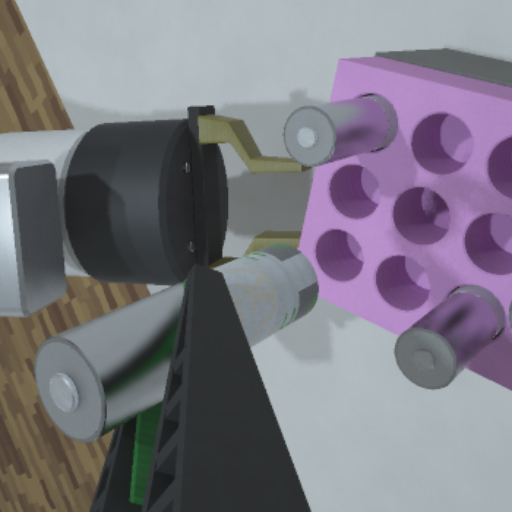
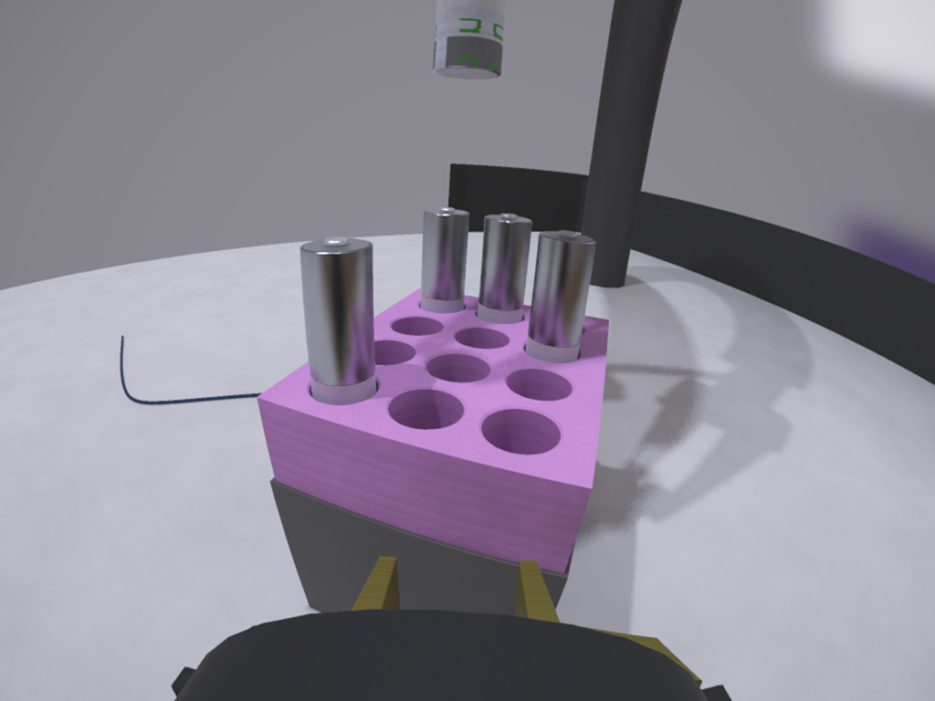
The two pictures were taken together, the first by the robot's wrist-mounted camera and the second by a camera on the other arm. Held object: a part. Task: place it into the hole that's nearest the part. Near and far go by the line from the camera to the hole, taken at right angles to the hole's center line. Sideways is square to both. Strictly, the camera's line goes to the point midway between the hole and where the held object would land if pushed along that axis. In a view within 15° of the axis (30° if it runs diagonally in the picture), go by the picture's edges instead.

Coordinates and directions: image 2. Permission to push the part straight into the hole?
No. Shift the part 3 mm right and 3 mm toward the camera. Then guide it straight in.
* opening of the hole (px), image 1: (420, 216)
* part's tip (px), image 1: (285, 280)
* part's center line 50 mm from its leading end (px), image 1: (133, 357)
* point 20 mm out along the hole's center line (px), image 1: (394, 230)
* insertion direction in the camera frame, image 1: [0.64, -0.19, 0.74]
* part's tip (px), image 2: (466, 74)
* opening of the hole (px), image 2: (458, 365)
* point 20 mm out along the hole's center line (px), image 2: (462, 304)
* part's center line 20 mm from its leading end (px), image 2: (471, 7)
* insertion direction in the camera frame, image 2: [-0.06, 0.90, 0.42]
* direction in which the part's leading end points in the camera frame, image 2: [-0.06, 0.90, 0.42]
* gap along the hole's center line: 85 mm
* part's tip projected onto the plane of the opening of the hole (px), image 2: (450, 361)
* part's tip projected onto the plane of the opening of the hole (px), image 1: (427, 209)
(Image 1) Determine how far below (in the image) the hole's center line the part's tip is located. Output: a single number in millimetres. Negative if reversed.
-1
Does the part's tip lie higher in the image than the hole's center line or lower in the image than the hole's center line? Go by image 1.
higher
